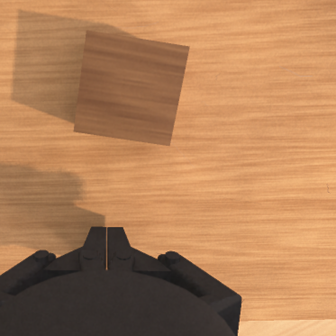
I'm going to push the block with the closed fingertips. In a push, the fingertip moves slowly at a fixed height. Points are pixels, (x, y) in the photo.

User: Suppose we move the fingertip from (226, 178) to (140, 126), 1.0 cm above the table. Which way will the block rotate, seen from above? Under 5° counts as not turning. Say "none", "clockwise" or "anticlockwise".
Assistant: clockwise
